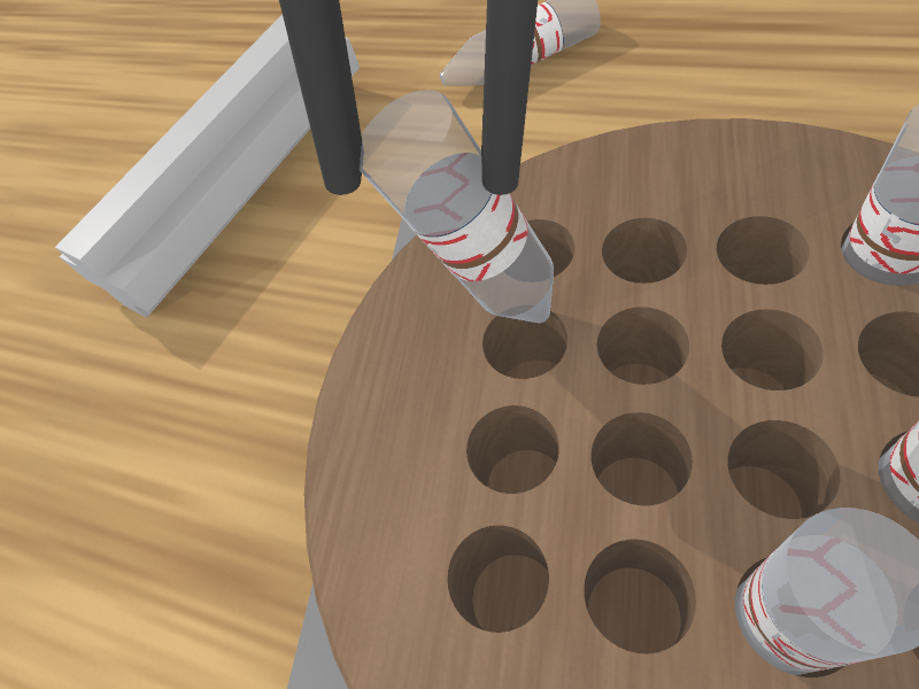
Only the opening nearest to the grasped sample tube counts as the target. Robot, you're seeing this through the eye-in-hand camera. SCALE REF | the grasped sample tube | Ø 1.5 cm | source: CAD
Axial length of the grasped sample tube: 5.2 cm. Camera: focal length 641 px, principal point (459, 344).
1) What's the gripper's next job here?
Tilt the grasped sample tube's upper end 16° to the right, pivoting on its bottom. Move the grasped sample tube 4.1 mm to the left and 4.8 mm nearer to the camera. Then guide it straight in.
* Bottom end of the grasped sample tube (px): (540, 314)
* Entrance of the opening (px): (524, 340)
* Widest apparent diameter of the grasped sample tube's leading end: 19 px
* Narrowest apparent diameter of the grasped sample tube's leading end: 15 px
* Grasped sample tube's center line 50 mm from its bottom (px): (409, 143)
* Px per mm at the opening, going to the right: 5.2
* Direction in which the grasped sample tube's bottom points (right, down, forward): [0.45, 0.43, 0.78]
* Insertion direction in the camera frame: [0.20, 0.49, 0.85]
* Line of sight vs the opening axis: 31°

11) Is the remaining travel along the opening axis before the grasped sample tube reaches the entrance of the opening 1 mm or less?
Yes
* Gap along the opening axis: 0.7 mm
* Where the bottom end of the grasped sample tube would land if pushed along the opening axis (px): (541, 316)
